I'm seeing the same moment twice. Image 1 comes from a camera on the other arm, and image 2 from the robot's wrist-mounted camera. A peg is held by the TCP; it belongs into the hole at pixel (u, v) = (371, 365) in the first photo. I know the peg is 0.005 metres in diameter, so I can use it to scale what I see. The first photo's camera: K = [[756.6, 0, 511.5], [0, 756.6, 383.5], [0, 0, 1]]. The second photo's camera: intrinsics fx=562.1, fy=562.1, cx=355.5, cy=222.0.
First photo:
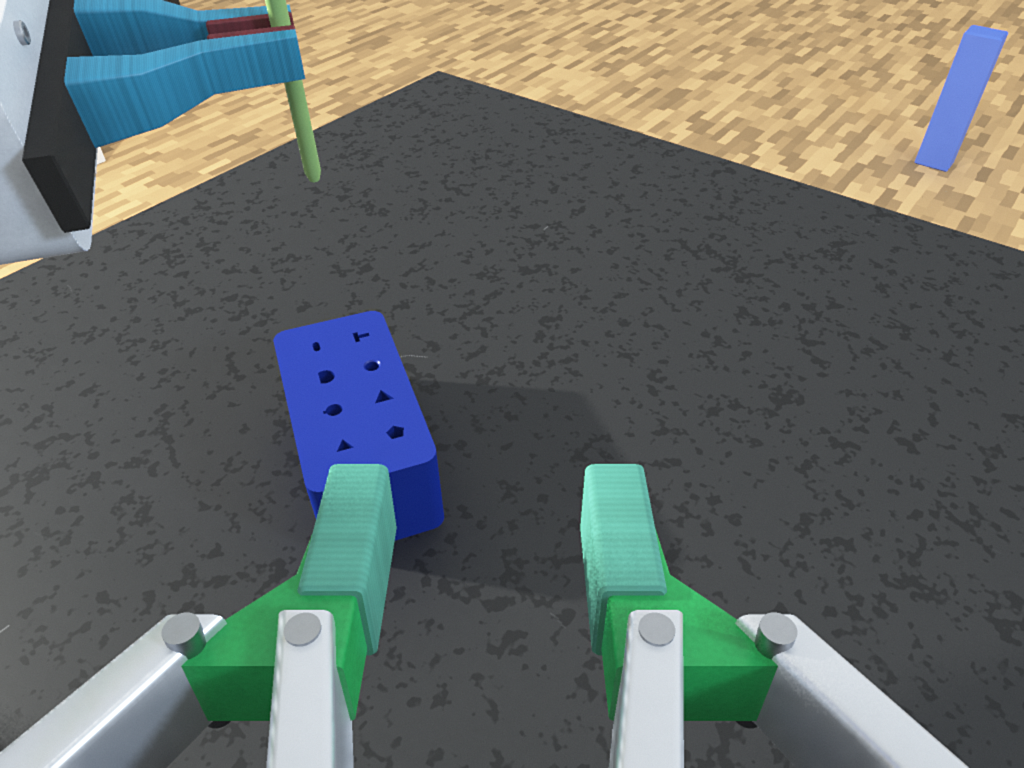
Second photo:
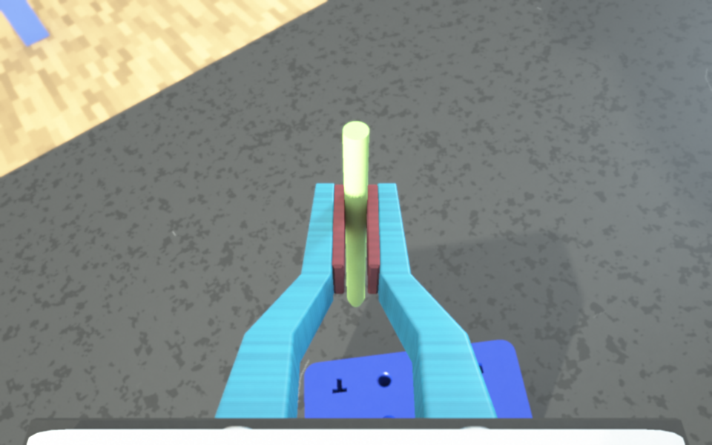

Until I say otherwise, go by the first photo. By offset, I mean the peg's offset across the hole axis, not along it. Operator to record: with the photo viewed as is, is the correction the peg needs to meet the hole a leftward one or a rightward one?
Rightward

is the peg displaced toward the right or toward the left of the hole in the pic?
toward the left

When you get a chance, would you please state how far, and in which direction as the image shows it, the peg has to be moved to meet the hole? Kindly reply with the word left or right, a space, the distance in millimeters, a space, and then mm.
right 6.7 mm

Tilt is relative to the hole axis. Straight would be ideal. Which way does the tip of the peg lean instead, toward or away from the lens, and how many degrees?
Away from the lens, 8°

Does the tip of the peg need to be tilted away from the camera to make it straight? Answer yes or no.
no

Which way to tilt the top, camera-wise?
Away from the camera.
